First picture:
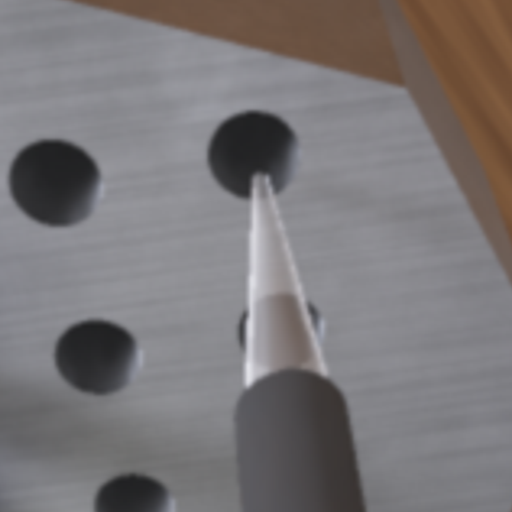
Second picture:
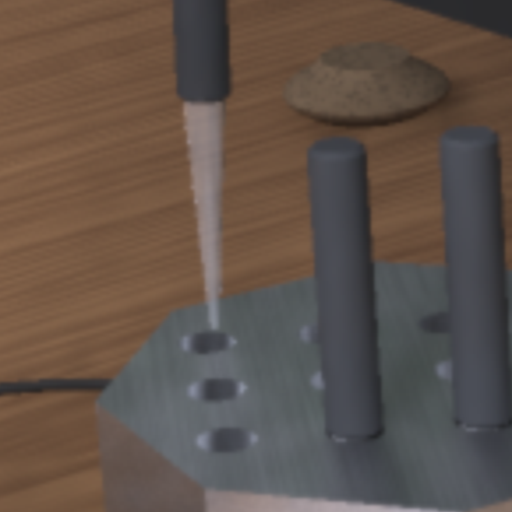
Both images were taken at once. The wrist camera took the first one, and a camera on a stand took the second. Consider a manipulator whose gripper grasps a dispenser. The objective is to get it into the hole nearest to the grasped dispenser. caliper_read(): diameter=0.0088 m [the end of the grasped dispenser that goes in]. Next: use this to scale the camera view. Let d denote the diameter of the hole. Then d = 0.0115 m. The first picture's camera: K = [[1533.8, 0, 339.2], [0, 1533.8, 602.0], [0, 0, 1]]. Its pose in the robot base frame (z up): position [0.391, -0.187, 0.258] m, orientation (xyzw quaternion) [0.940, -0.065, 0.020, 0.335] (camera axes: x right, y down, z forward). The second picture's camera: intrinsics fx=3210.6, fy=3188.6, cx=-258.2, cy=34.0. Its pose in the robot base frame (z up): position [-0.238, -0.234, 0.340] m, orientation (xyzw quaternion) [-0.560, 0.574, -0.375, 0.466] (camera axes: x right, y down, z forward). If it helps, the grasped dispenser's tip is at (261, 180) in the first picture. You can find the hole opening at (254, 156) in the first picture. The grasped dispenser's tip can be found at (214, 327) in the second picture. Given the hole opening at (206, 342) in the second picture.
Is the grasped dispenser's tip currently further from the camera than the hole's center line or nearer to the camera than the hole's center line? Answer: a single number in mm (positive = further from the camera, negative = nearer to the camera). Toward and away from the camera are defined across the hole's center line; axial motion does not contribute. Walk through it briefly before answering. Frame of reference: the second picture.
The second picture: tip at (214, 327), hole at (206, 342)
The first picture: tip at (261, 180), hole at (254, 156)
Let g be the gap along the axis, d the offset away from the second picture's camera, and s the offset to the right in the second picture
s ≈ 1.9 mm
In the second picture it looks 2.9 mm out along the axis: 0.92 g + 0.39 d = 2.9
In the first picture it looks 0.5 mm across the axis (right is positive): 1.0 d + 0.01 s = 0.5
Solving: g = 2.9 mm, d = 0.5 mm
Final answer: 0.5

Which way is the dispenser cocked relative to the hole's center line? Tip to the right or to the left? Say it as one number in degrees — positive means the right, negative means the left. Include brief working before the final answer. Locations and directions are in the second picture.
Tip at (214, 327)
50 mm back along its center line: (204, 100)
If it were straight, that would be at (196, 102)
The difference has a component of 7.9 px to the right
At about 4.96 px/mm, that's 7.9 / 4.96 = 1.6 mm
Its back end leans asin(1.6 / 50) = 2° that way, so its tip points to the left
Final answer: -2
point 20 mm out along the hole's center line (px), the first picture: (261, 227)
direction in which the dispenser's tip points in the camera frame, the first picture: [-0.10, -0.65, 0.75]
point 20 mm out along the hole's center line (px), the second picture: (199, 253)
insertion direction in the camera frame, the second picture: [0.11, 0.95, 0.29]
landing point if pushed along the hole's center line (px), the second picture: (215, 341)
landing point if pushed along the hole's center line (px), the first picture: (260, 170)
